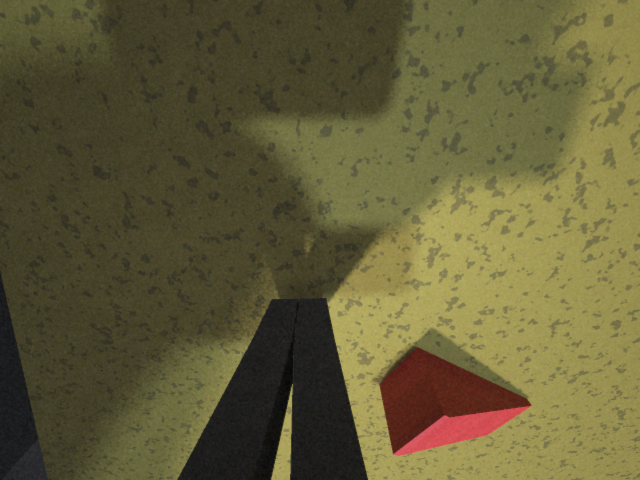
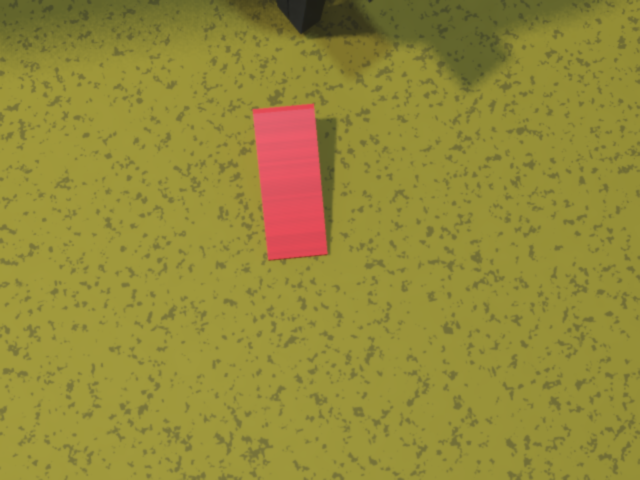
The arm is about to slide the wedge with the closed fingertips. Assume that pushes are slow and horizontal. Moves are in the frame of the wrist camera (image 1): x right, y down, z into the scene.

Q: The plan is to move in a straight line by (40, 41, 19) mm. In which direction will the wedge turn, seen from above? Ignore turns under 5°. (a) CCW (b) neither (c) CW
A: a
